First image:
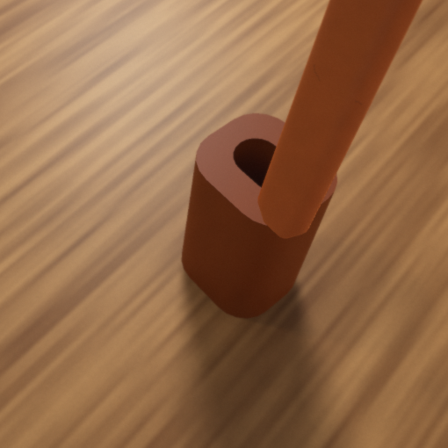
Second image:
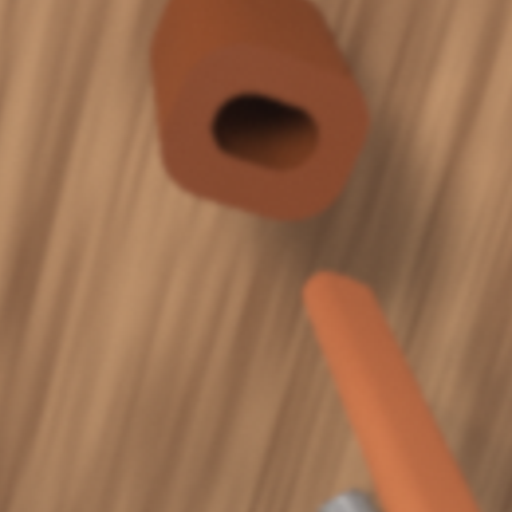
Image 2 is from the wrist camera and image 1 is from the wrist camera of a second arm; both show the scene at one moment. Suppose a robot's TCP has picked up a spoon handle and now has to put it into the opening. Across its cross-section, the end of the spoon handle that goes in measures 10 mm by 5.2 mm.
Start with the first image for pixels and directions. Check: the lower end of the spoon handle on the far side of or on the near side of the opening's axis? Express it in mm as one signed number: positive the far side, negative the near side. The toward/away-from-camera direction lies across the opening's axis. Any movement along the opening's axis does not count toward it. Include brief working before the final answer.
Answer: The first image: leading end at (277, 224), opening at (266, 164)
The second image: leading end at (333, 284), opening at (266, 132)
Let g be the gap along the axis, d the offset away from the first image's camera, and s the offset to the right in the first image
s ≈ 5.2 mm
In the first image it looks -9.3 mm out along the axis: 0.64 g + 0.77 d - 0.02 s = -9.3
In the second image it looks 22.5 mm out along the axis: 0.38 g - 0.92 d + 0.11 s = 22.5
Solving: g = 9.6 mm, d = -19.9 mm
=> -19.9
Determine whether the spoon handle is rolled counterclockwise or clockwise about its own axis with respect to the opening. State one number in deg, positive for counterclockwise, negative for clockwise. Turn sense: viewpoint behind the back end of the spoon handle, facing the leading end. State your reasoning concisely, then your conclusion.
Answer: Across its leading end, its midline runs from (265, 213) to (290, 236)
Matched to the opening, that would run from (265, 213) to (290, 236)
So it's rolled about 0°
=> 0
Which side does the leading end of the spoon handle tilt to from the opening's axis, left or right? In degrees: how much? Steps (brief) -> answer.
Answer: Leading end at (277, 224)
30 mm back along its center line: (329, 103)
If it were straight, that would be at (319, 103)
The difference has a component of 9.6 px right
At about 7.58 px/mm, that's 9.6 / 7.58 = 1.3 mm
Its back end leans asin(1.3 / 30) = 2° that way, so its leading end points left
=> left, 2°
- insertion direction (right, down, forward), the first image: [-0.05, 0.59, 0.81]
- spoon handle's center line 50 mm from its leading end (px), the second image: (425, 493)
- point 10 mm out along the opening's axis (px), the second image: (274, 160)
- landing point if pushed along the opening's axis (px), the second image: (322, 252)
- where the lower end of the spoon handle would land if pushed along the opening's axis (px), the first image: (267, 253)
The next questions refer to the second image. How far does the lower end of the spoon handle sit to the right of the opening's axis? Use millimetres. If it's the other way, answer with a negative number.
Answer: 2.4
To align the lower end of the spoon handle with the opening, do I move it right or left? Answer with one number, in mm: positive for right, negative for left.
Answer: -2.4
